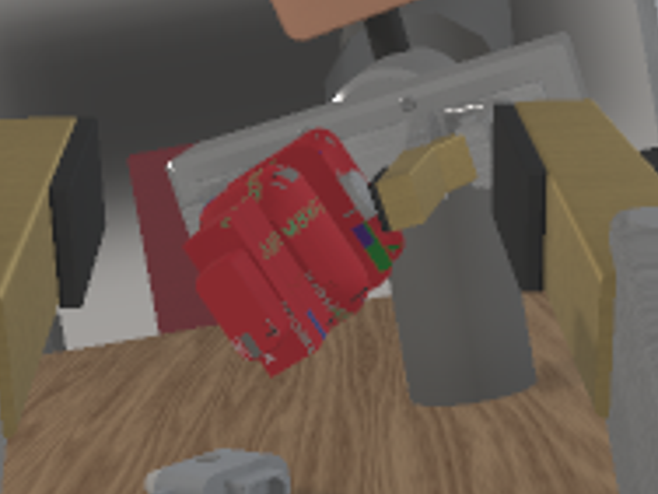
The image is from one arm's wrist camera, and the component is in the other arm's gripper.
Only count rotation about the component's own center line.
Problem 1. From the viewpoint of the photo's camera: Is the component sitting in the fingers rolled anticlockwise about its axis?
Yes
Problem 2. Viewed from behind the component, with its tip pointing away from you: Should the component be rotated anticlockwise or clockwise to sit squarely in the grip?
Anticlockwise
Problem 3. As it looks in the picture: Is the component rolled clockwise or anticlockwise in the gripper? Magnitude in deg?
Anticlockwise, 16 deg
